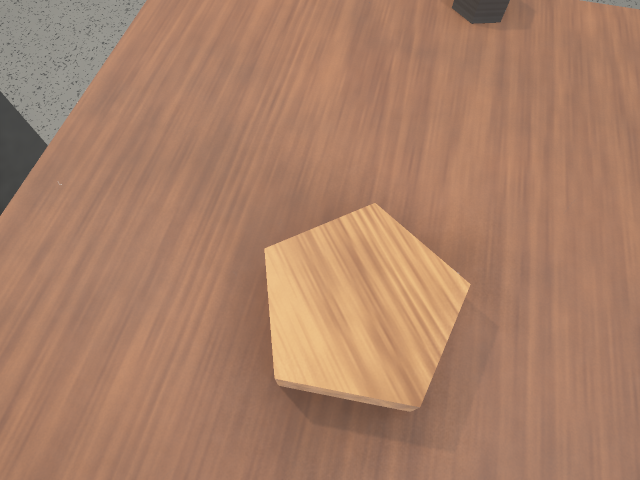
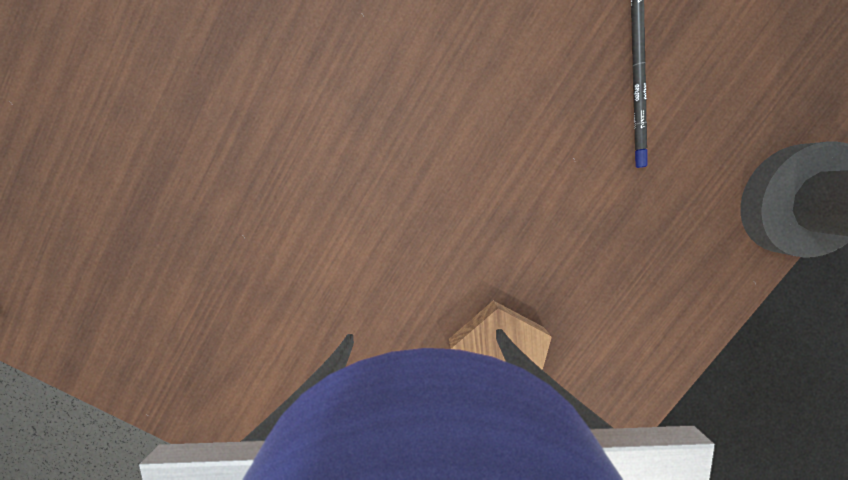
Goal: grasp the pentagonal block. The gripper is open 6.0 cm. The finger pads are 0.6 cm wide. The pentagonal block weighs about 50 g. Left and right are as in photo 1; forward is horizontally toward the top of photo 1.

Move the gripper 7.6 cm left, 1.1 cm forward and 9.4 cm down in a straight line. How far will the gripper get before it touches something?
All the way
